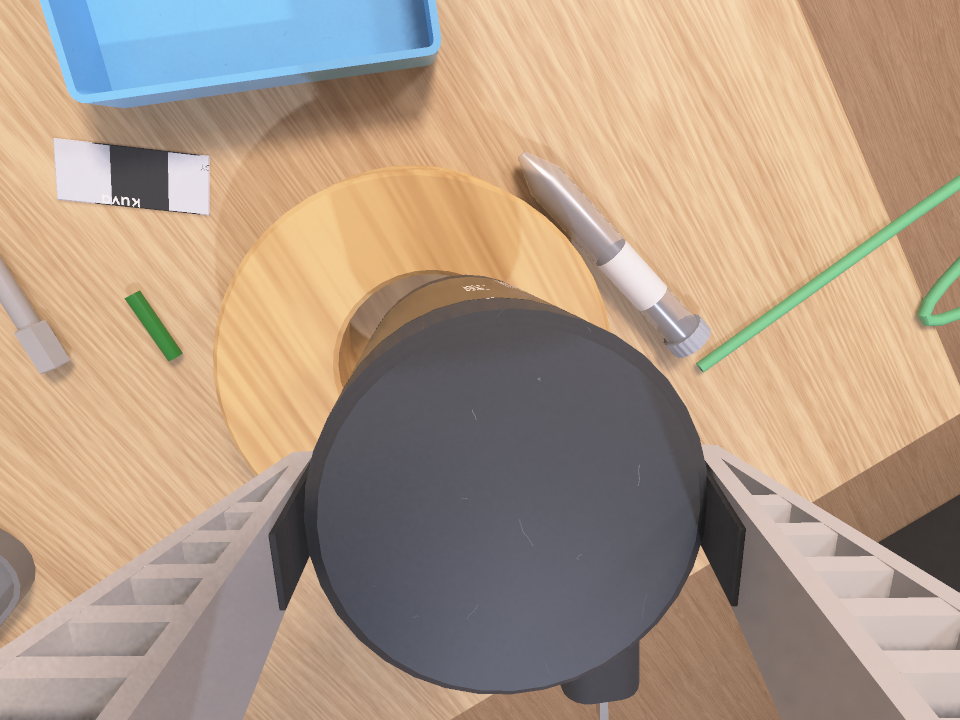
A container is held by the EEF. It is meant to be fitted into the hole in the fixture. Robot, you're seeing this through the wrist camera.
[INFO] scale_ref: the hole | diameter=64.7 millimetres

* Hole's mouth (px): (432, 366)
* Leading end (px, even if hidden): (466, 375)
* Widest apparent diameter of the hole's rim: 185 px
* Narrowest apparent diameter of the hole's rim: 175 px
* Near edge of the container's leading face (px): (451, 283)
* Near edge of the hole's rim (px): (416, 276)
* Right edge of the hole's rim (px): (523, 351)
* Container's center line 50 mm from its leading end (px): (482, 423)
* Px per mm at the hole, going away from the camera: 2.7
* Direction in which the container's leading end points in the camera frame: [-0.08, -0.17, 0.98]
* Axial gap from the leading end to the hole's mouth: 48.5 mm
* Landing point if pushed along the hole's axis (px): (455, 329)
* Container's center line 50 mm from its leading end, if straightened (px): (486, 455)

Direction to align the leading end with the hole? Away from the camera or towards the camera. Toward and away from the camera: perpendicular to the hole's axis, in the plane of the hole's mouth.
Away

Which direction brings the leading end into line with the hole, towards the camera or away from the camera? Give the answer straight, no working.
Away

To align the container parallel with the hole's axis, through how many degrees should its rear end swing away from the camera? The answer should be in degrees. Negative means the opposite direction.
8
